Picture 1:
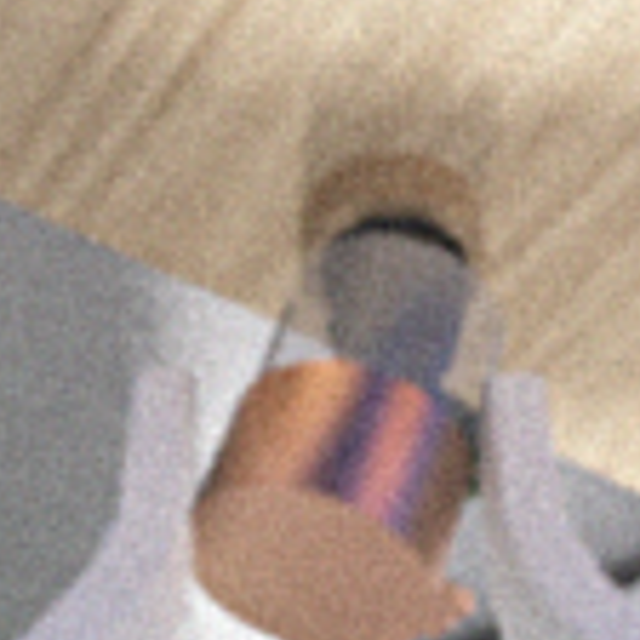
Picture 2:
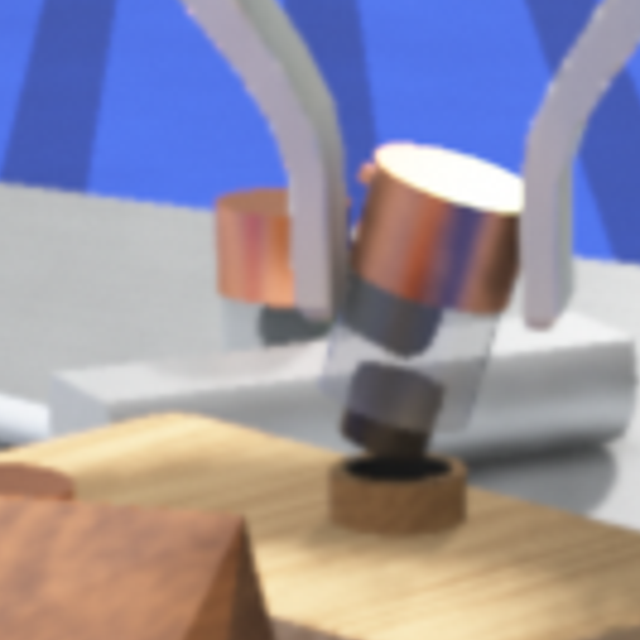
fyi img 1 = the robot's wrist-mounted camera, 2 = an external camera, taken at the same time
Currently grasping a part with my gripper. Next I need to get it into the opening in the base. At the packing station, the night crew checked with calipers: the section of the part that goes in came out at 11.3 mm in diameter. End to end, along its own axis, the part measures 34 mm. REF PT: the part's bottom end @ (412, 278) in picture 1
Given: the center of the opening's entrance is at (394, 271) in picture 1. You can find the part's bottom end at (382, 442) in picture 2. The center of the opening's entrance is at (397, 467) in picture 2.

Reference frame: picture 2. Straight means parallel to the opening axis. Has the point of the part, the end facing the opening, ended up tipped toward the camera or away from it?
Away from it
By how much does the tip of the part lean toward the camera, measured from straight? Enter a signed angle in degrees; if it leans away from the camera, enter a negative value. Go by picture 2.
-3°
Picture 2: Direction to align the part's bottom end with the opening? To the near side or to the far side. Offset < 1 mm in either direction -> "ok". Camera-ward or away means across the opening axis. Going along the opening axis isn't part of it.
Far side
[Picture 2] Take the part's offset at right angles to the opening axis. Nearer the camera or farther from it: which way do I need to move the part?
Farther from it.
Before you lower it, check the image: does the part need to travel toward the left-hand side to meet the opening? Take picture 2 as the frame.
No
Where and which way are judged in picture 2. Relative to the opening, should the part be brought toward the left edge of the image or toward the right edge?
It should be brought toward the right edge.
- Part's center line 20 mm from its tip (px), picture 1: (354, 442)
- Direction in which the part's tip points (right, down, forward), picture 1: [0.24, -0.76, 0.61]
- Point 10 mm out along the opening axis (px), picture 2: (397, 387)
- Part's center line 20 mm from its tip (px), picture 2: (426, 289)
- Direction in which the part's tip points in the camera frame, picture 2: [-0.28, 0.88, 0.39]
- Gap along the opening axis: 3.7 mm
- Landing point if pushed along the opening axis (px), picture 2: (382, 471)
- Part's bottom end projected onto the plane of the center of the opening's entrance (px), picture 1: (411, 250)
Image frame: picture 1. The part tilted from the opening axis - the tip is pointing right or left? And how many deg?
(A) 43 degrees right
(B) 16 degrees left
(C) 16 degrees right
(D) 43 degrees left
C
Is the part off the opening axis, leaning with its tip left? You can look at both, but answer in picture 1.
No
